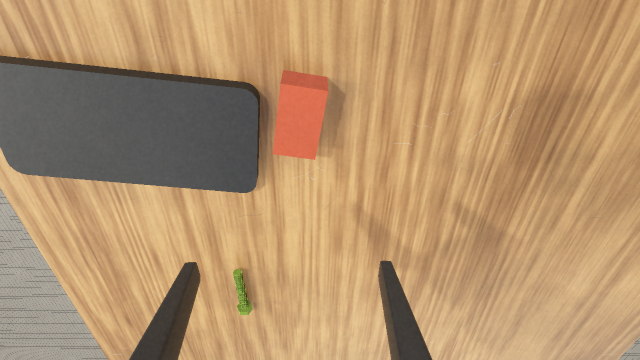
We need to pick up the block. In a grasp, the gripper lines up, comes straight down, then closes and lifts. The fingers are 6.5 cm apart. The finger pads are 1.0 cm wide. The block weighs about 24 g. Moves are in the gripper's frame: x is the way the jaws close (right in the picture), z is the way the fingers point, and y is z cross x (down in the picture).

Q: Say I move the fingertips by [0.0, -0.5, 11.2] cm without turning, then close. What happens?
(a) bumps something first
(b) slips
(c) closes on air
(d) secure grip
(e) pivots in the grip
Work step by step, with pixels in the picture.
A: Open fingertips: [244, 115] and [354, 115]
Their height above the table: 1.7 cm
Way in: clear.
The fingers overlap it by 0.4 cm from their tips.
Width at the pads: 2.7 cm
Once gripped, the pads press on it about 10° from head-on.
Weight: about 24 g
Center of mass: [299, 116], 0.4 cm horizontally from the middle of where it's gripped
The pads can hold that.
Answer: d
